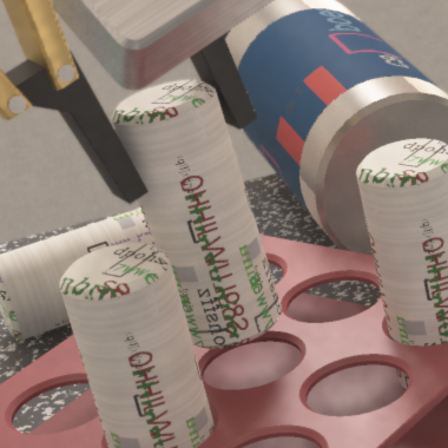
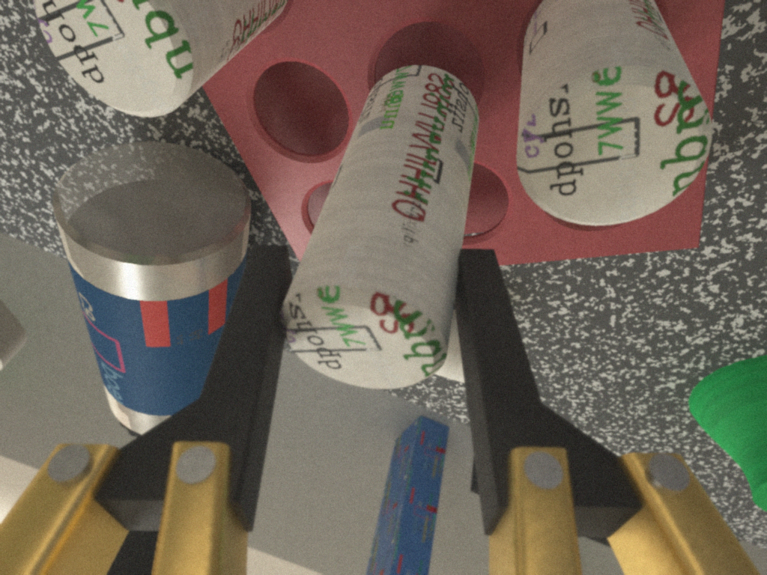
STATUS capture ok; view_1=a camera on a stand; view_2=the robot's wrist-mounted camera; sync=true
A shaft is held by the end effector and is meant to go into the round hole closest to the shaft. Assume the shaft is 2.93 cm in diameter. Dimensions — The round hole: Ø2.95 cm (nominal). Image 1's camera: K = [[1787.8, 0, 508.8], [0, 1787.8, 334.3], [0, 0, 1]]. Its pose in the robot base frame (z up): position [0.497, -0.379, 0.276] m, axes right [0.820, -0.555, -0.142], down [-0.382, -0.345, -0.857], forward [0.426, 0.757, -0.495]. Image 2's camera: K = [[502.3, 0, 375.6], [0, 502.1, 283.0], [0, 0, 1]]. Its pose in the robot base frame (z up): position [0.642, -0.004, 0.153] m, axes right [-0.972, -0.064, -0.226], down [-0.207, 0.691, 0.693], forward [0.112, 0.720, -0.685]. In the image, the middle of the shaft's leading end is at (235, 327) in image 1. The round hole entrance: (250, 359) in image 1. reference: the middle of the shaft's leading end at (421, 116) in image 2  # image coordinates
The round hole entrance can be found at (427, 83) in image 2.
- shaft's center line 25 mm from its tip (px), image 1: (210, 250)
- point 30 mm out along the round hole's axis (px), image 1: (228, 269)
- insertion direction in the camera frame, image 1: [0.14, 0.86, 0.49]
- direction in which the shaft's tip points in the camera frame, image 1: [0.21, 0.87, 0.44]
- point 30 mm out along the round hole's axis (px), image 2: (406, 140)
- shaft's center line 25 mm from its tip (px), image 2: (405, 177)
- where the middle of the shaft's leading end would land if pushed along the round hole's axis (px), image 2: (427, 100)
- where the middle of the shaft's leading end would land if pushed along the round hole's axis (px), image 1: (241, 354)

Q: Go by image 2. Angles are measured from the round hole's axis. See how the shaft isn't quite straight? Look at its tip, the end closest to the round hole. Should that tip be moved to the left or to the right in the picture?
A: Right

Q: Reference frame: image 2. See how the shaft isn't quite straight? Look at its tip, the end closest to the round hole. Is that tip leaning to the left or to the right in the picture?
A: Left

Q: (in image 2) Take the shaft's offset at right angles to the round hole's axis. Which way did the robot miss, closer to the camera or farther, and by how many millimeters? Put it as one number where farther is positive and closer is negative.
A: +4.5 mm

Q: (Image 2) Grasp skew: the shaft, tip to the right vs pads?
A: yes

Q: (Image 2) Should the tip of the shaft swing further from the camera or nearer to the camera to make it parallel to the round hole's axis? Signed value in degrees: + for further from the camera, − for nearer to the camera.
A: 5

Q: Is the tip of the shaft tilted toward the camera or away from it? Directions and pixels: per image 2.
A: toward

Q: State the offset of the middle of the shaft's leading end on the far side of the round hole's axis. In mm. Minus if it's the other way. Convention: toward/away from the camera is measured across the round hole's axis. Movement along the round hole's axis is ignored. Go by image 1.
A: 4.2

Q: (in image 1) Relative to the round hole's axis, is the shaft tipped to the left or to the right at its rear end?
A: left
